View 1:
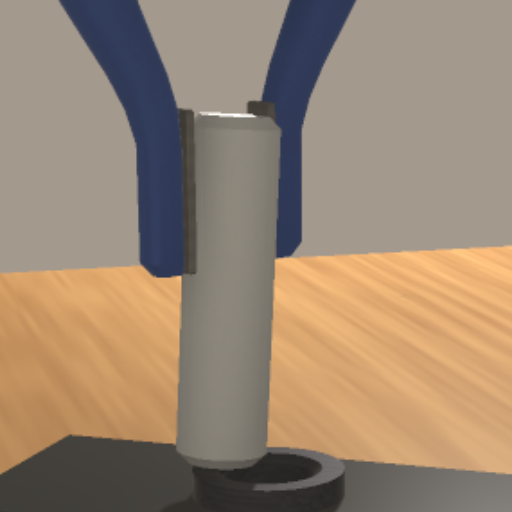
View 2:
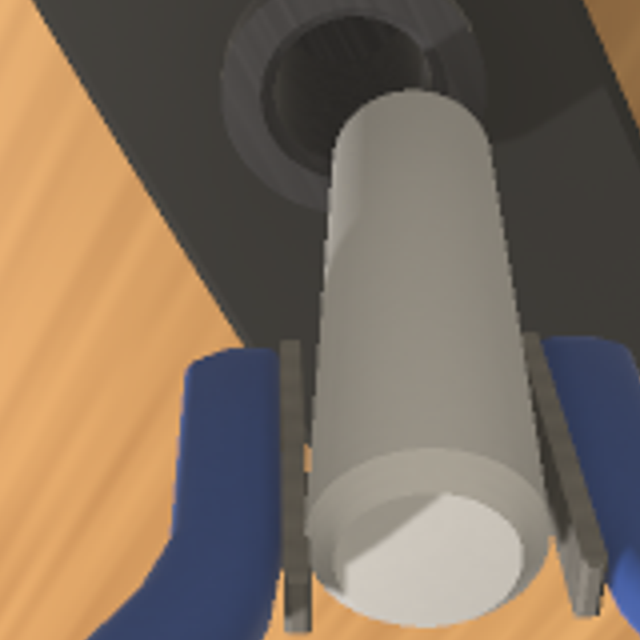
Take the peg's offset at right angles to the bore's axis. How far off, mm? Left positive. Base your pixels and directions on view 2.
-3.8 mm
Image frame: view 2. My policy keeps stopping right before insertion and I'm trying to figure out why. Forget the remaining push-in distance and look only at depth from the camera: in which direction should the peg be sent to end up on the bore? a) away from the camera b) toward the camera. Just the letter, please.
b
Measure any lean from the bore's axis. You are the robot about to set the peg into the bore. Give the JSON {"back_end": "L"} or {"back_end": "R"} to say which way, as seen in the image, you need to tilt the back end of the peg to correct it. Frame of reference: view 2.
{"back_end": "R"}
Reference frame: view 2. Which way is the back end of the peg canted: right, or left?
It's canted left.
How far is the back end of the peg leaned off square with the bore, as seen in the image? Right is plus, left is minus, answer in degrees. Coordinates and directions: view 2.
-4.3°
